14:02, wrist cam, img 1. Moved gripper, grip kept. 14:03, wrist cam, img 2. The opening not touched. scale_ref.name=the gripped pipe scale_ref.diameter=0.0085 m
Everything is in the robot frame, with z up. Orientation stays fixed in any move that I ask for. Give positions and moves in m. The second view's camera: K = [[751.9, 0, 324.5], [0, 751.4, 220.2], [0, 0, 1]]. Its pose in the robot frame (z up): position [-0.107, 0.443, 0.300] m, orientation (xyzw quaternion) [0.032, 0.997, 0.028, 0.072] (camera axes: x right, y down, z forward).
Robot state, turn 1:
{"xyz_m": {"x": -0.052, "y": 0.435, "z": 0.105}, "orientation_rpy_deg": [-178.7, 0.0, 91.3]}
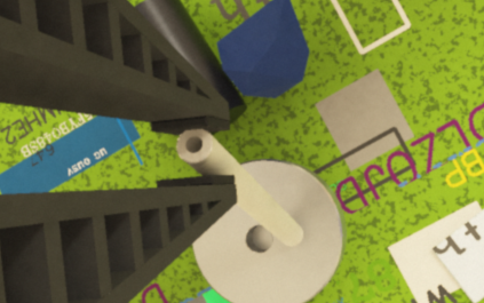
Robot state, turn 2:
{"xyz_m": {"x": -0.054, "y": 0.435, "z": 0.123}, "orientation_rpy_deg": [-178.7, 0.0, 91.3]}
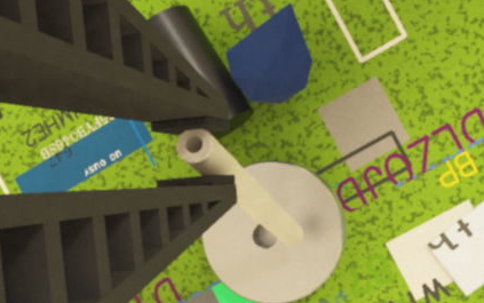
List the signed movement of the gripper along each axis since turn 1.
{"x": -0.002, "y": 0.000, "z": 0.018}
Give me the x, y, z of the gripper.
{"x": -0.054, "y": 0.435, "z": 0.123}
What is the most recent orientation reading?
[-178.7, 0.0, 91.3]
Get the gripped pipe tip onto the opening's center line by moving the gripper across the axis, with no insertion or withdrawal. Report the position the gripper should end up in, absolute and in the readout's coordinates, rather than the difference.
{"x": -0.039, "y": 0.436, "z": 0.123}
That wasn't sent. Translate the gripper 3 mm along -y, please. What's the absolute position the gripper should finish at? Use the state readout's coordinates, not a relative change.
{"x": -0.054, "y": 0.432, "z": 0.123}
